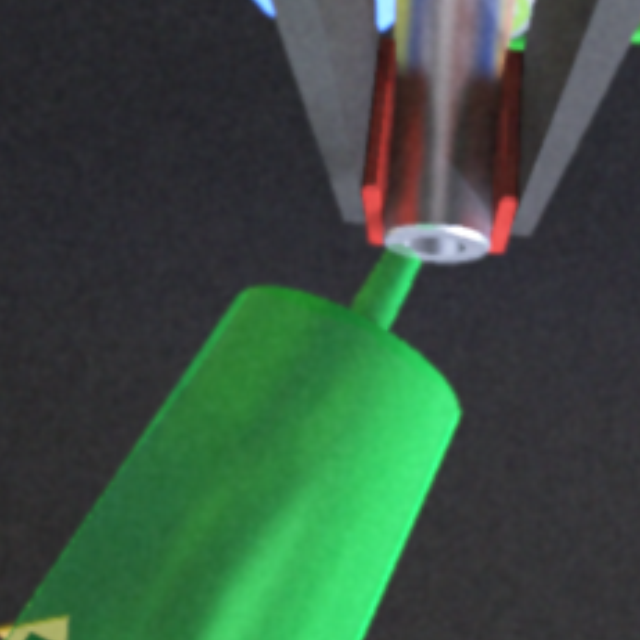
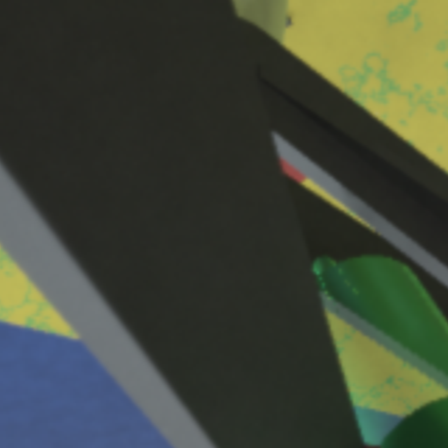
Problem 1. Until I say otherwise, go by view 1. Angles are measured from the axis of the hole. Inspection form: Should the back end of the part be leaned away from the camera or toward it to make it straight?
The back end should be leaned 15° away from the camera.

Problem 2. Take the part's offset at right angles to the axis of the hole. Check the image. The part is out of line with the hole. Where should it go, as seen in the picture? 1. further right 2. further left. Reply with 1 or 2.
1

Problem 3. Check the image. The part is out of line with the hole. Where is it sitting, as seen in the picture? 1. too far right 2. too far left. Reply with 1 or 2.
2

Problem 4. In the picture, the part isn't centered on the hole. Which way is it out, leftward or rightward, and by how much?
Leftward, 3.4 mm

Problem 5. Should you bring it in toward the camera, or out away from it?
Out away from it

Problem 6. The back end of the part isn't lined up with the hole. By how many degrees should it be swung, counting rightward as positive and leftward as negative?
+20°

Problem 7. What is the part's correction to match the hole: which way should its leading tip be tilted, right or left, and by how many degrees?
Left, 20 degrees
